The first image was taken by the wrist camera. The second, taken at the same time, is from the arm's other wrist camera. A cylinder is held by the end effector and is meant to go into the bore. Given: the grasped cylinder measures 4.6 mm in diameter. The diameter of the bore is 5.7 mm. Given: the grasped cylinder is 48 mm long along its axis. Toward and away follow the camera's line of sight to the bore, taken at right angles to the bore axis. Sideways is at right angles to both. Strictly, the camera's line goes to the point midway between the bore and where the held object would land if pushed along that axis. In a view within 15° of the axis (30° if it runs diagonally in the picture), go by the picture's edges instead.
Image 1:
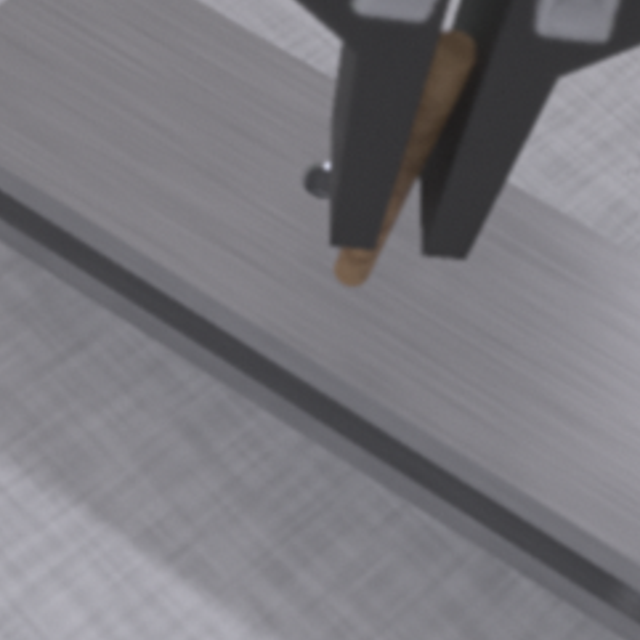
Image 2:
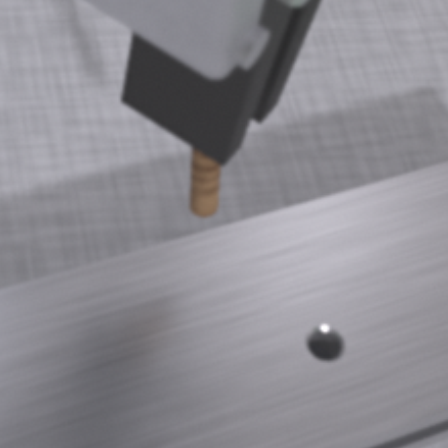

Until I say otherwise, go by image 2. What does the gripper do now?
Tilt the cylinder's upper end 11 degrees right, pivoting on its lower end. Shift the cylinder 27.2 mm right and 3.6 mm closer to the camera. Then push it straight in.
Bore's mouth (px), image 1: (324, 181)
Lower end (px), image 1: (351, 270)
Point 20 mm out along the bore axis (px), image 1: (348, 82)
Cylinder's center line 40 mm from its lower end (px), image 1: (433, 94)
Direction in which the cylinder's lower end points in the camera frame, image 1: [-0.15, 0.35, 0.93]
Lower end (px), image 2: (203, 206)
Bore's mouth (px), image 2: (325, 343)
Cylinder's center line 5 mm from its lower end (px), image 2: (204, 185)
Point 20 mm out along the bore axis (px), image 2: (363, 282)
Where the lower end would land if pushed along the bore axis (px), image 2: (185, 258)
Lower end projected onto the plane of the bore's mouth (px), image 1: (331, 341)
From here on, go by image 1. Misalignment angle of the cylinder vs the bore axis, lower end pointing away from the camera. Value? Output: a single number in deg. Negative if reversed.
10
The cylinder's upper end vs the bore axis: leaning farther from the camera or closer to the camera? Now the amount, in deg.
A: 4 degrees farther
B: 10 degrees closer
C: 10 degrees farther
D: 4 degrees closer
B
